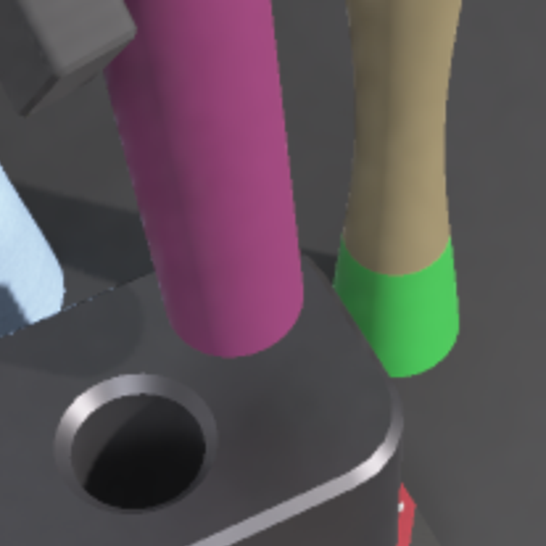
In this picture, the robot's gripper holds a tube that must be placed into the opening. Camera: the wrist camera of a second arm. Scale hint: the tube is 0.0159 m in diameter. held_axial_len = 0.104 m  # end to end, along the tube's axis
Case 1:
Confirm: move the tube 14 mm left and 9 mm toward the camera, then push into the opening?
Not yet. Swing the tube's rear end 2° right and 2° away from the camera, pivoting on its bottom. Then make that move, and slide it straight in.
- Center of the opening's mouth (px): [135, 442]
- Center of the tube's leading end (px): [233, 297]
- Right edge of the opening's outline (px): [203, 430]
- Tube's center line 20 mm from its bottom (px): [210, 171]
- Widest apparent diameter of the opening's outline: 137 px
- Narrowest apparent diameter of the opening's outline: 115 px
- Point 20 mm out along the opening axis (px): [107, 334]
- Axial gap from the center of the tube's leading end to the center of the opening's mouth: 12 mm
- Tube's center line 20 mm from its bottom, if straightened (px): [217, 164]
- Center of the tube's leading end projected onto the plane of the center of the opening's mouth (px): [241, 361]
